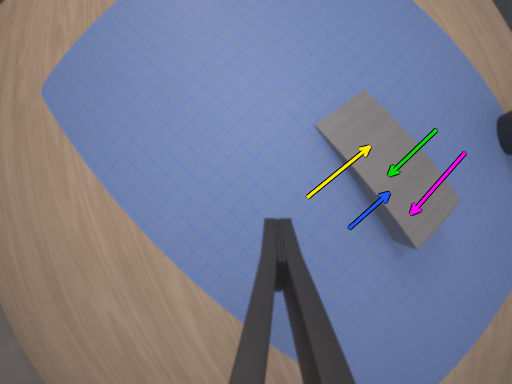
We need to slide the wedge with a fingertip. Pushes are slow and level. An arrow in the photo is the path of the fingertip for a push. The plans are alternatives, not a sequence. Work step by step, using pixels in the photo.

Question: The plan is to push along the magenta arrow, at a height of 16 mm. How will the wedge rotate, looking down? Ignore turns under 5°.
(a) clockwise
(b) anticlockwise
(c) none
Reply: Center of mass: [400, 180]
Path: [464, 153] to [411, 213]
Looking along the push, its line passes 26 mm left of the center of mass.
Pushing on the left turns it clockwise.
Answer: a

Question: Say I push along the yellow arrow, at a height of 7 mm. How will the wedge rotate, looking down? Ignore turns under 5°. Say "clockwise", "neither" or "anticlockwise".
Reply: Center of mass: [400, 180]
Path: [307, 196] to [369, 147]
Looking along the push, its line passes 36 mm left of the center of mass.
Pushing on the left turns it clockwise.
Answer: clockwise
